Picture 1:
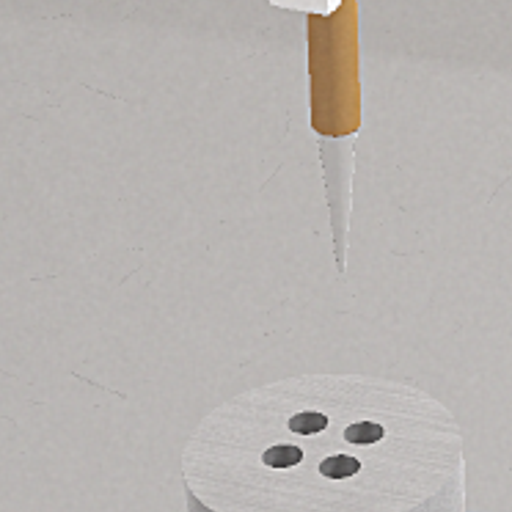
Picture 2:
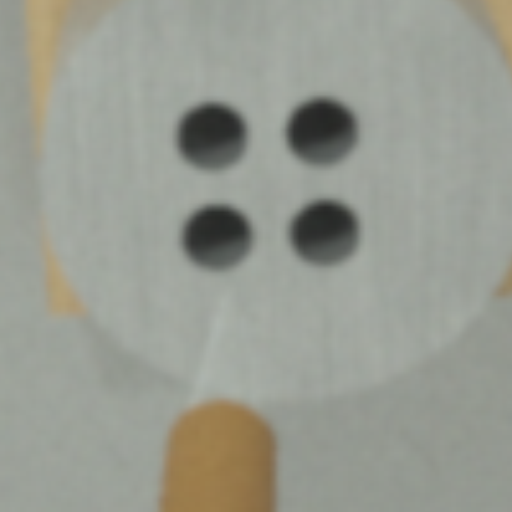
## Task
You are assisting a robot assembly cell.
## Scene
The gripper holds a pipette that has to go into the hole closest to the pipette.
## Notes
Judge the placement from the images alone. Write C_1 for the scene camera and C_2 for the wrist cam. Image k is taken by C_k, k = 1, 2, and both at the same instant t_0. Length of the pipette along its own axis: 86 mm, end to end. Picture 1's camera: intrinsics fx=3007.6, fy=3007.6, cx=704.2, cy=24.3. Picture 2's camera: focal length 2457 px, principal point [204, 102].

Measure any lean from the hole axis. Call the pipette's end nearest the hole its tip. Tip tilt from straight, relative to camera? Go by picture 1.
2° toward the camera.
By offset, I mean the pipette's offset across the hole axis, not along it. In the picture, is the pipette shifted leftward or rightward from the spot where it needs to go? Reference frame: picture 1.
It's shifted leftward.
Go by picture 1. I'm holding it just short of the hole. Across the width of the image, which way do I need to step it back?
To the right.
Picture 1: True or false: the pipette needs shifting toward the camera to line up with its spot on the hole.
False
